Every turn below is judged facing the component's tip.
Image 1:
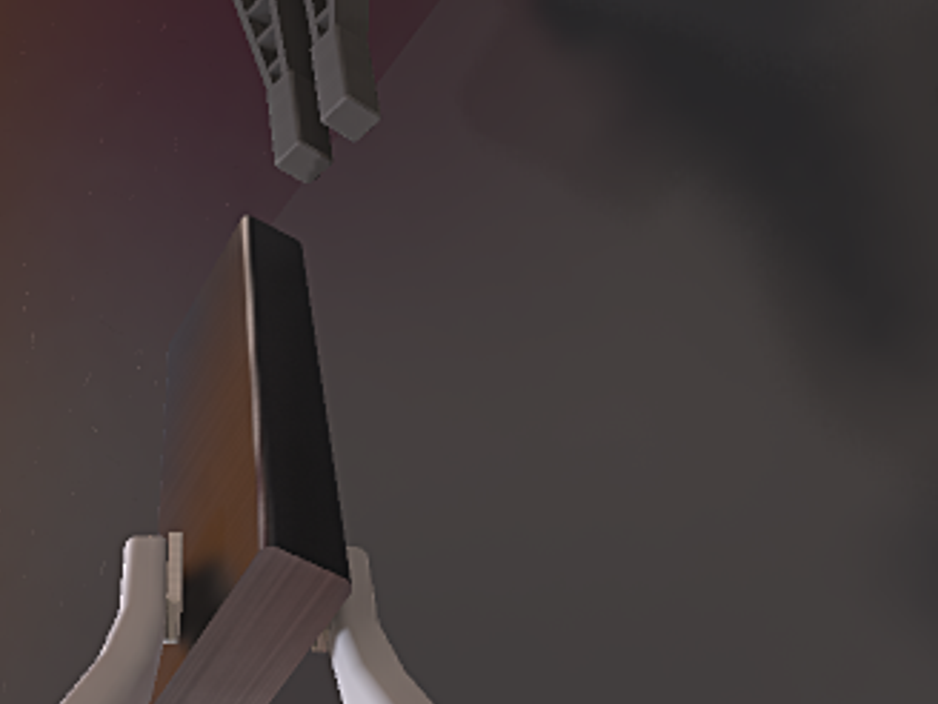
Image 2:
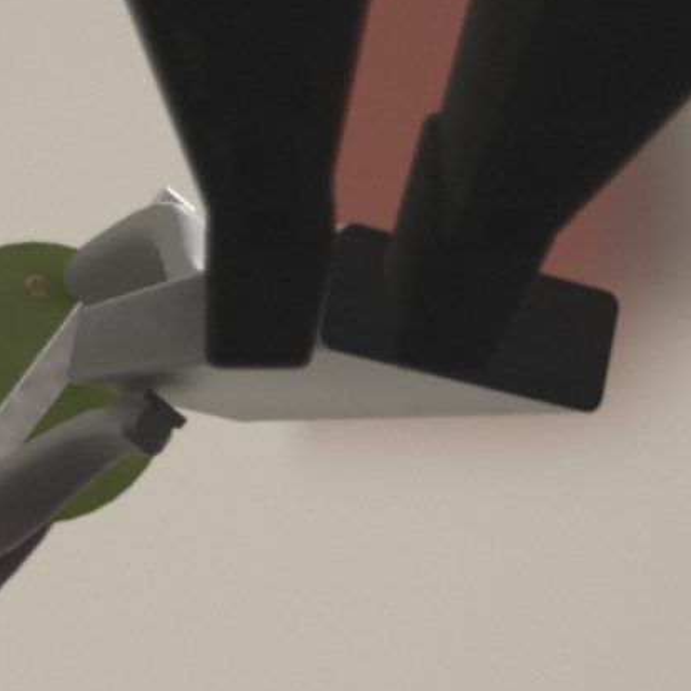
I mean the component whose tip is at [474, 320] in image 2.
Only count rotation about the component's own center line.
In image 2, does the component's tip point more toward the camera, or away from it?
Toward
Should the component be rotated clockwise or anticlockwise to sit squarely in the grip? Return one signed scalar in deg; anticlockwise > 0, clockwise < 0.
-25
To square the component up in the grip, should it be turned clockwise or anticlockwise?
Clockwise
